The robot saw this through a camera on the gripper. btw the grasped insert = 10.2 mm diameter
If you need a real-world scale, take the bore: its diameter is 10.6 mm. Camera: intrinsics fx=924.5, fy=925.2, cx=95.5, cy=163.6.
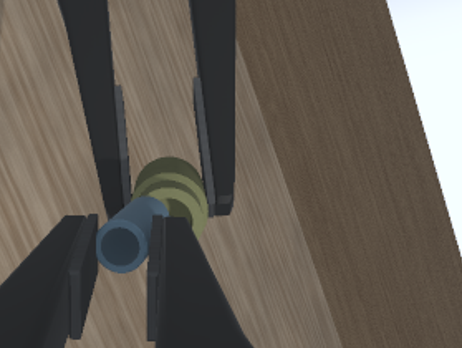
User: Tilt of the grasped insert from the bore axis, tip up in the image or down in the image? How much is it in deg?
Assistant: Down, 0.6°

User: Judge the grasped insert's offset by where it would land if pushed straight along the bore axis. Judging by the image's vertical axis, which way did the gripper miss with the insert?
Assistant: Up

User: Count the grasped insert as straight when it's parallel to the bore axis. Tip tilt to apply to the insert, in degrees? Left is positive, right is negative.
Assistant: +8.0°

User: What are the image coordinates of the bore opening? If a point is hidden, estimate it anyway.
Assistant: (168, 222)

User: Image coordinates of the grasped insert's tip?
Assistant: (146, 219)

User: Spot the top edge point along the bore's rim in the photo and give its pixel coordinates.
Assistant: (168, 198)

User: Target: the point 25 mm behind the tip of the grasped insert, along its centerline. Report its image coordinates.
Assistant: (124, 242)

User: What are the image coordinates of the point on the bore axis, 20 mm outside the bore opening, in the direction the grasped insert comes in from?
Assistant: (167, 241)

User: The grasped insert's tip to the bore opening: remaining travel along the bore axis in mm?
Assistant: Hard to tell when looking along the axis: roughly 0 to 17 mm. A look from the side would settle it.

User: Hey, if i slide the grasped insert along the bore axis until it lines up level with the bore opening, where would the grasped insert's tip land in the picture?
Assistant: (146, 217)
